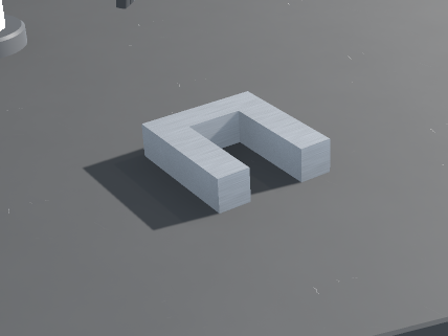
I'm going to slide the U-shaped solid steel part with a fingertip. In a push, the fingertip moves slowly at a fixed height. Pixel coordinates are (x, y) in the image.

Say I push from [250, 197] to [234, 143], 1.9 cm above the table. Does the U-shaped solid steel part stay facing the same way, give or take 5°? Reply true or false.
true
